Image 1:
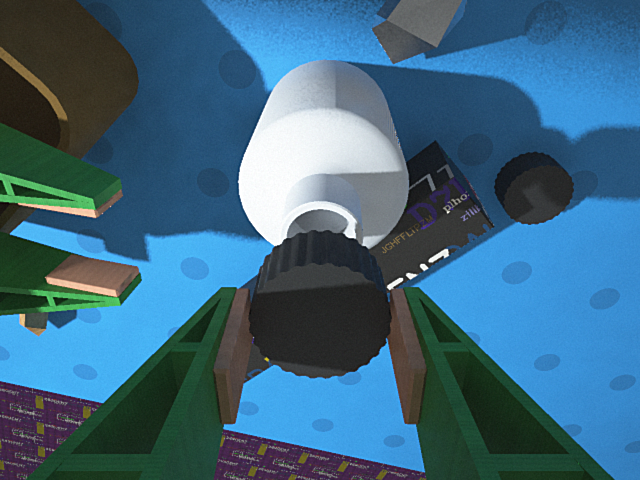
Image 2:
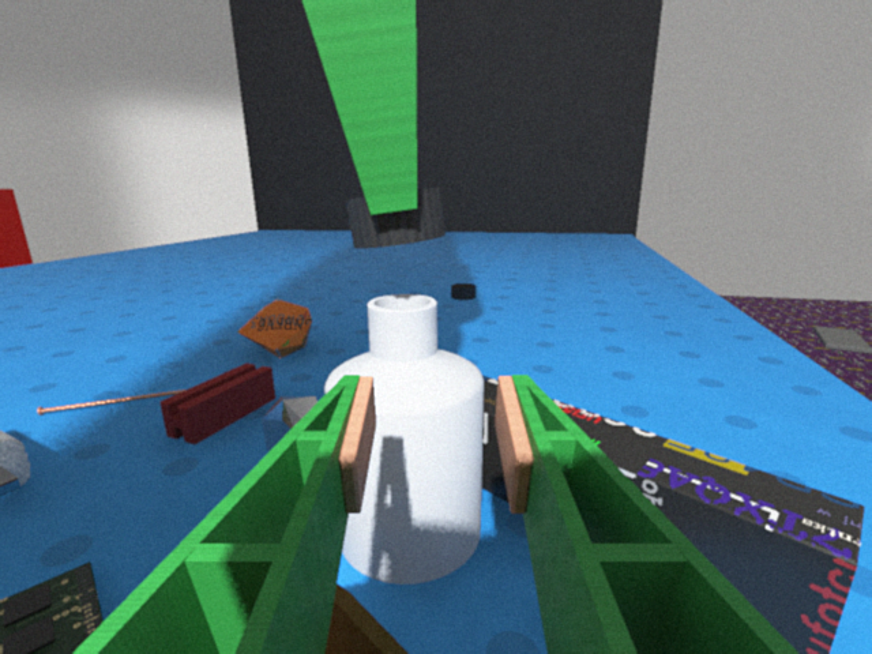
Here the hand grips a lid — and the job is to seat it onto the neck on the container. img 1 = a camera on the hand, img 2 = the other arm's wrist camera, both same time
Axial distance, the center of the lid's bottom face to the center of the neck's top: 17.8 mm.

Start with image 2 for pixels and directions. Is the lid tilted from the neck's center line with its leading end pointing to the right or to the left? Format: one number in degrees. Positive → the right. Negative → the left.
6.6
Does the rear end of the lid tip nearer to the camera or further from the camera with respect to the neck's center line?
Further
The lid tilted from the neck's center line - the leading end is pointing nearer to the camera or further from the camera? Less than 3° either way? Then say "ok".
ok
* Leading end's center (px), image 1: (320, 286)
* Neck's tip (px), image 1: (321, 239)
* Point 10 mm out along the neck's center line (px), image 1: (319, 264)
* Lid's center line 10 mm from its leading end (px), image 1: (320, 315)
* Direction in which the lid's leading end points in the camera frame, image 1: [0.00, -0.45, 0.89]
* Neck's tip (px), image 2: (402, 301)
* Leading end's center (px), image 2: (400, 241)
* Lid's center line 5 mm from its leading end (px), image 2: (397, 223)
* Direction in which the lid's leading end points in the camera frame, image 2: [0.13, 0.95, 0.27]
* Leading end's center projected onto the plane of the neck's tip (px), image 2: (402, 301)
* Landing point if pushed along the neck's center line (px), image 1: (322, 239)
